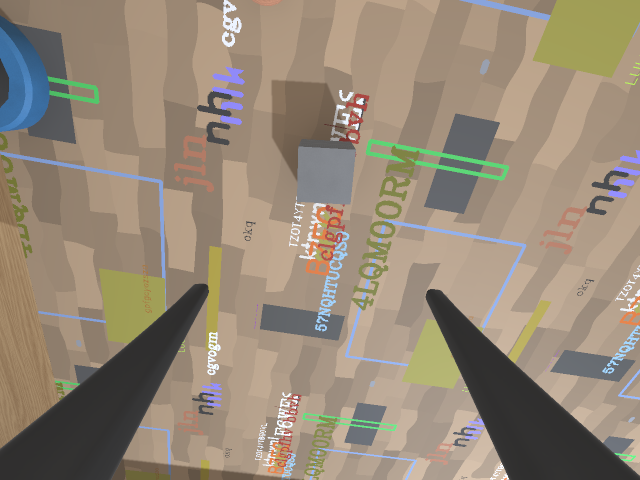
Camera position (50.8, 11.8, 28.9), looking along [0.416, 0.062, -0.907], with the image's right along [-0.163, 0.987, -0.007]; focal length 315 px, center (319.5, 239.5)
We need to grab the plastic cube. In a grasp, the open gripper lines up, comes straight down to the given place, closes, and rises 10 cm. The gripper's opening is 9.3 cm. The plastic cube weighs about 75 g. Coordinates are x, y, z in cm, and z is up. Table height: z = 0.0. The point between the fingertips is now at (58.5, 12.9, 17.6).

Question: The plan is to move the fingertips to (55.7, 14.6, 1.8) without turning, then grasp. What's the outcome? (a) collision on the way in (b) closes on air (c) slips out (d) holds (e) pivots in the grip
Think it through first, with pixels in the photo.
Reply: Open fingertips: (290, 160) and (399, 163)
Their height above the table: 1.8 cm
Way in: clear.
The fingers overlap it by 2.5 cm from their tips.
Width at the pads: 4.3 cm
Once gripped, the pads press on it about 5° from head-on.
Weight: about 75 g
Center of mass: (325, 170), 0.7 cm horizontally from the middle of where it's gripped
The pads can hold that.
Answer: d

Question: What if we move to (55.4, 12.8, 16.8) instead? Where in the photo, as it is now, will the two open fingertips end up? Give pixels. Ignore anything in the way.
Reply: (213, 216) and (439, 222)

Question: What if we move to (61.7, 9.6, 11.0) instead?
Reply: (189, 265) and (331, 269)

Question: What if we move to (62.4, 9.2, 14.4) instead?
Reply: (160, 306) and (325, 310)
